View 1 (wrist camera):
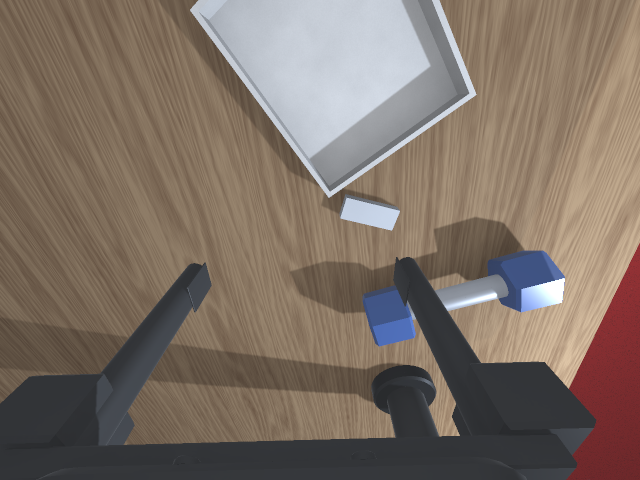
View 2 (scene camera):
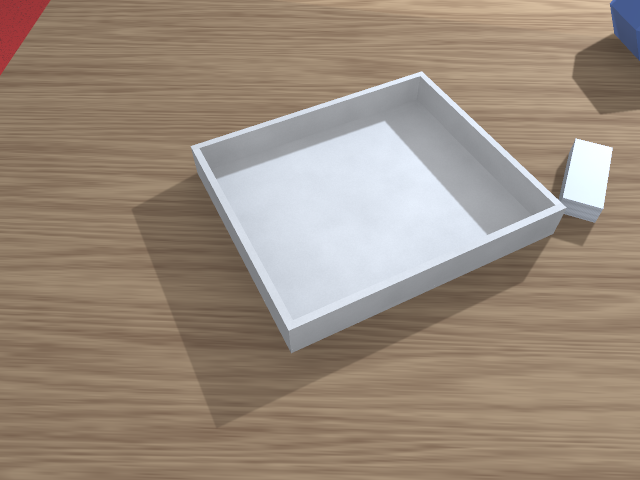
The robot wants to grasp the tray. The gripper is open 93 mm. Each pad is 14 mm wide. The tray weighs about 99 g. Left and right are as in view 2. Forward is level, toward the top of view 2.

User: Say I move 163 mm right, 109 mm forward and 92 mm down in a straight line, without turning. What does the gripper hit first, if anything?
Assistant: The dumbbell
